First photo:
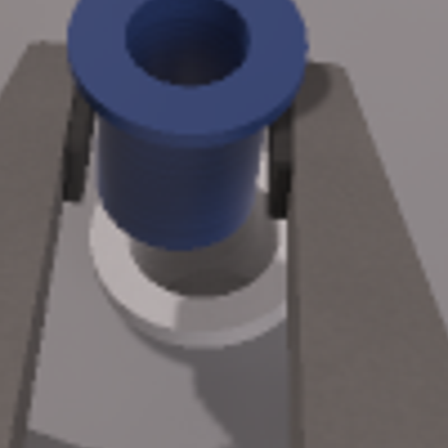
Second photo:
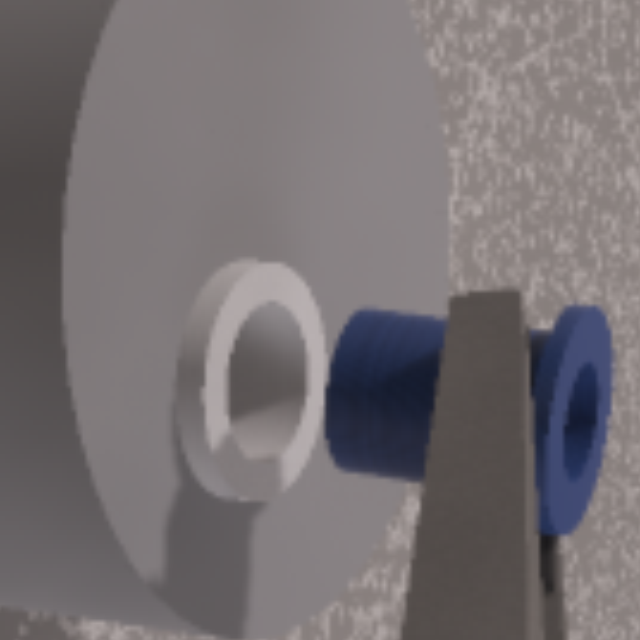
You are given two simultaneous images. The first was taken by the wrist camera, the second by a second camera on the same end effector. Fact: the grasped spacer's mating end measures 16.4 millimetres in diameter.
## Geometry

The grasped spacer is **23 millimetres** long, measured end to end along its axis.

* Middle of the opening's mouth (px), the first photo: [203, 230]
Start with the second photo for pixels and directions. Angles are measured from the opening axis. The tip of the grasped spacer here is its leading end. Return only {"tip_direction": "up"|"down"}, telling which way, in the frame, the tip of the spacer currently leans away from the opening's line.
{"tip_direction": "up"}
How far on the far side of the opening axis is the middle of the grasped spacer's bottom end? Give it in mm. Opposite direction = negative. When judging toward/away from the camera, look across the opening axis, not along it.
-2.8
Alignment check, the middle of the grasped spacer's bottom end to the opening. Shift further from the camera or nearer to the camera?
Further
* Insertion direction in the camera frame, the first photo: [0.08, 0.65, 0.75]
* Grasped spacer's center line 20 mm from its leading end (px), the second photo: [551, 417]
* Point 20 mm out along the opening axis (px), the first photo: [194, 120]
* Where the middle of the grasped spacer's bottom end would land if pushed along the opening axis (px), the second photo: [255, 381]
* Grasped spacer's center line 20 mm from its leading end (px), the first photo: [186, 58]
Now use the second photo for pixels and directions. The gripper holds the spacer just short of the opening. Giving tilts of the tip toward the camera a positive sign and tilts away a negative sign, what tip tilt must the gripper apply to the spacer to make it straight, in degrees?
-4.9°
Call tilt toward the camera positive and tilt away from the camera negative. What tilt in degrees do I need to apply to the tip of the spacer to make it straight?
-4.9°
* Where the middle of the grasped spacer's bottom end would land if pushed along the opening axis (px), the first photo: [183, 244]
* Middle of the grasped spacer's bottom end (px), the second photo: [358, 390]
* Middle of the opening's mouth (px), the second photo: [269, 382]
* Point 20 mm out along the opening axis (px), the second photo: [445, 397]
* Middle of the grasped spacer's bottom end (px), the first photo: [176, 182]
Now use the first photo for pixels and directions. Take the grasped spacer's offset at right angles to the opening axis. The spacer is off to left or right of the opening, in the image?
Left
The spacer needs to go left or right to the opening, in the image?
Right
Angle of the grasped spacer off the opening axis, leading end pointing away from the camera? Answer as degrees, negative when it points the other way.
-0.1
